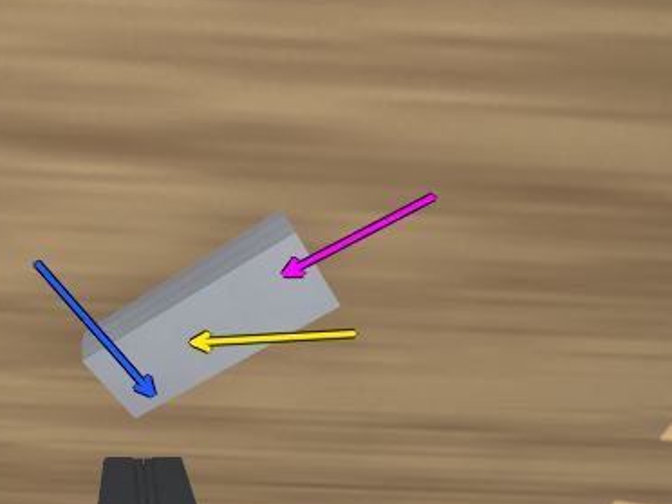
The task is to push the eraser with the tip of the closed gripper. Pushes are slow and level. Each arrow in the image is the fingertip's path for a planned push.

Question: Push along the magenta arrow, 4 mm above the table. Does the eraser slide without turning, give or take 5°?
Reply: Yes.
